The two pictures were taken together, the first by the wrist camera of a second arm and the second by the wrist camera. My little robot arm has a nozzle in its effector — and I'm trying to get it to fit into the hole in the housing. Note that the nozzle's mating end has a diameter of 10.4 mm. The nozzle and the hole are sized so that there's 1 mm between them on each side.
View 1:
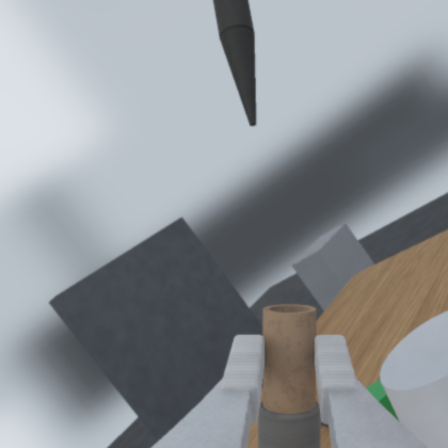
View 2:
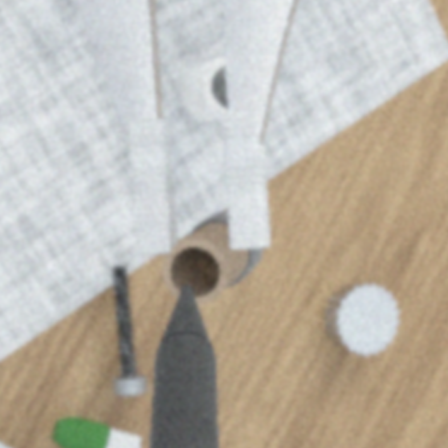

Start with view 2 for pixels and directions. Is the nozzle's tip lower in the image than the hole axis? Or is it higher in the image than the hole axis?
higher
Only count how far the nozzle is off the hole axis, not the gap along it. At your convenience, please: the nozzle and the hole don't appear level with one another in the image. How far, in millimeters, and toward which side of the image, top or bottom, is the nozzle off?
Toward the top, 6.0 mm
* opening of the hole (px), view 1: (289, 308)
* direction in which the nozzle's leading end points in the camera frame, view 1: [0.18, 0.96, -0.21]
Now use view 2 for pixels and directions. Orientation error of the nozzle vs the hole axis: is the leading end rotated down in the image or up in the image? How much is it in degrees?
up, 14°
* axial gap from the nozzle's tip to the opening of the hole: 53.9 mm
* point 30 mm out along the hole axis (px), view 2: (166, 295)
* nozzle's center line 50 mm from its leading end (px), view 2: (184, 423)
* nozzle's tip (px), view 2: (186, 289)
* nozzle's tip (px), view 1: (253, 124)
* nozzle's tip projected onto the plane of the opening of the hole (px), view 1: (253, 311)
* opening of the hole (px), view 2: (195, 272)
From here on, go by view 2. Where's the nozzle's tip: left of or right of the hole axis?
right
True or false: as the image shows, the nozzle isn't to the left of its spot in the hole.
True
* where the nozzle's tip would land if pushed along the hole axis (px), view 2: (235, 248)
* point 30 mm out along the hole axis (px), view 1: (289, 208)
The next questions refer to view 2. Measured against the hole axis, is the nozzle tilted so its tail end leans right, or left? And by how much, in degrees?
right, 12°
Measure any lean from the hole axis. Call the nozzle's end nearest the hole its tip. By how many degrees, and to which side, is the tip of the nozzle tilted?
12° to the left
